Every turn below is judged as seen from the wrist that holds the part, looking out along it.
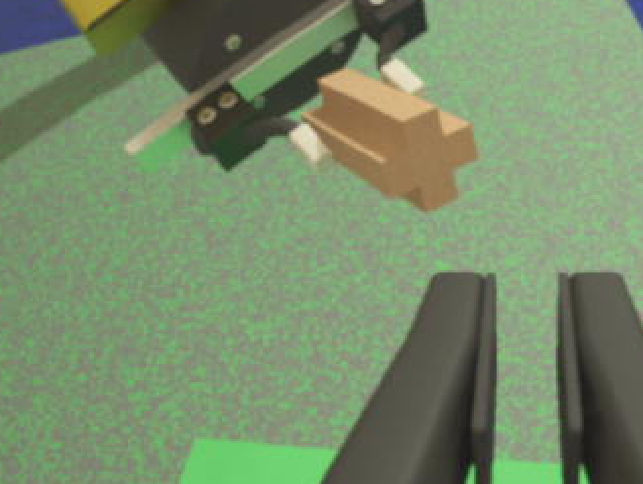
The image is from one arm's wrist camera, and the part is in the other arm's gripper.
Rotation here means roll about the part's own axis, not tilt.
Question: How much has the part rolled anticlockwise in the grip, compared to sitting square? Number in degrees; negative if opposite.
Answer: 13
